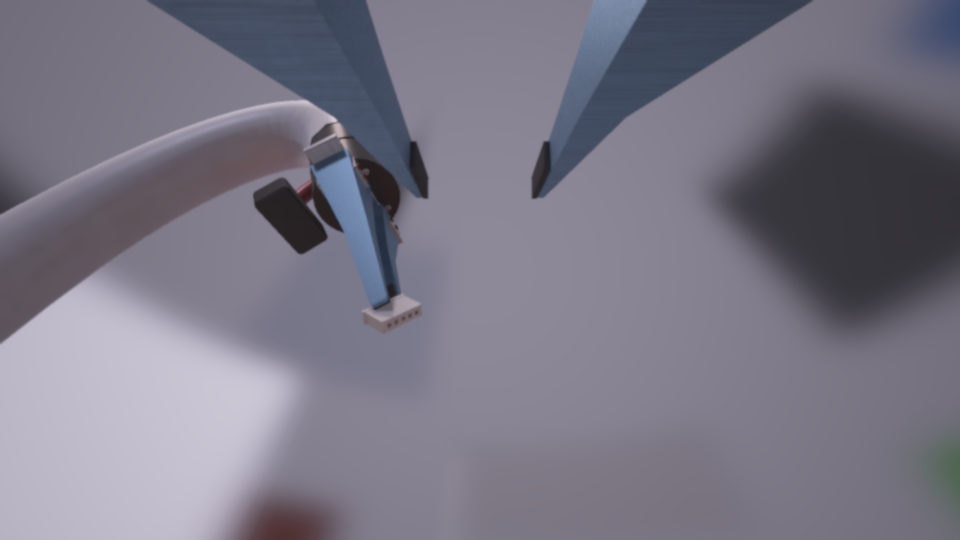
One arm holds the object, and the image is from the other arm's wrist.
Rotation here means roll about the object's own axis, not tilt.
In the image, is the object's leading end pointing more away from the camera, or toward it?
toward

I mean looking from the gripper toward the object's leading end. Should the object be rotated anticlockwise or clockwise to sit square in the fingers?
clockwise

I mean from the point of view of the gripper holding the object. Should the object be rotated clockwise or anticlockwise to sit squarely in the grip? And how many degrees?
29° clockwise
